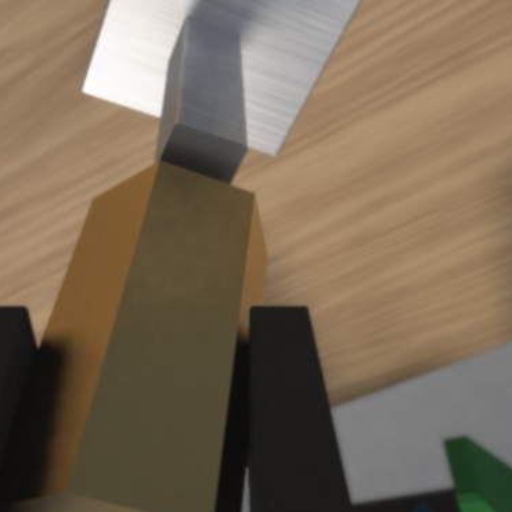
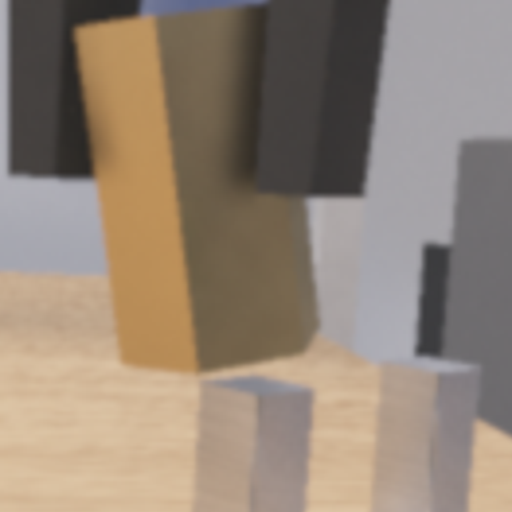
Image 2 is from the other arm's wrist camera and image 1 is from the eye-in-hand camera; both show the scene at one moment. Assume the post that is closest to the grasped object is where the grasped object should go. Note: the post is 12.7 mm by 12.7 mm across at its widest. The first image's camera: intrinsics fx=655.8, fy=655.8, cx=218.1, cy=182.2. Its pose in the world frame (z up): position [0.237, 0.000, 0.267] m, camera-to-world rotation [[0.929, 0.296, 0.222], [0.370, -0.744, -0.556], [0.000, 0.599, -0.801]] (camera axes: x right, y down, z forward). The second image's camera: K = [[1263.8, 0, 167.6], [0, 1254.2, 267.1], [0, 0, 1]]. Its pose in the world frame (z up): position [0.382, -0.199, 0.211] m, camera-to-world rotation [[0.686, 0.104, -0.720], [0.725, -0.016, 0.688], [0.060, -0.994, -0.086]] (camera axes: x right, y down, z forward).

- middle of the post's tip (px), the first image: [199, 164]
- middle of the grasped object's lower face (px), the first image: [182, 226]
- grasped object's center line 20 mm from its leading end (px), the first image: [159, 331]
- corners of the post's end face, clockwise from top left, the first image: [175, 121], [249, 146], [220, 203], [150, 181]
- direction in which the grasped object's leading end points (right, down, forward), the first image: [0.13, -0.71, 0.69]
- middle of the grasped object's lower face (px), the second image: [222, 347]
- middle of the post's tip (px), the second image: [257, 384]
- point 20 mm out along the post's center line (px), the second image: [266, 253]
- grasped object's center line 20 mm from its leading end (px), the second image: [206, 212]
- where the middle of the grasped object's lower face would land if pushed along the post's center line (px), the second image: [219, 390]
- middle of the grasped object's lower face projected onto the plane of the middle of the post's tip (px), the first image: [184, 202]
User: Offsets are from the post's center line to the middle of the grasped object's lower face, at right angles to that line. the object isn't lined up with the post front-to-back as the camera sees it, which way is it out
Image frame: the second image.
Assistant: forward, toward the camera
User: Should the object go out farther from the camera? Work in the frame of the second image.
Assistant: Yes
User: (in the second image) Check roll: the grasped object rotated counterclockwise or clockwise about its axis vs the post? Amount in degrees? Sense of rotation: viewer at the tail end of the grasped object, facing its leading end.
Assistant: 2° counterclockwise
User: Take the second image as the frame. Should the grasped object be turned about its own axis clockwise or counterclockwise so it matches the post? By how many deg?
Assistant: 2° clockwise
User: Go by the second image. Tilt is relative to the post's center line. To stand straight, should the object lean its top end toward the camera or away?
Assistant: away
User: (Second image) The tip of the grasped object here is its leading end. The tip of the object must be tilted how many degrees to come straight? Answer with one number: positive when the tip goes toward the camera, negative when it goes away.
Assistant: +5°
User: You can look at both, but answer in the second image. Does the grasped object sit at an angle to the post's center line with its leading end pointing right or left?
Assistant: right
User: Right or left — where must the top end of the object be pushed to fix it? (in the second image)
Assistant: It must be pushed to the right.
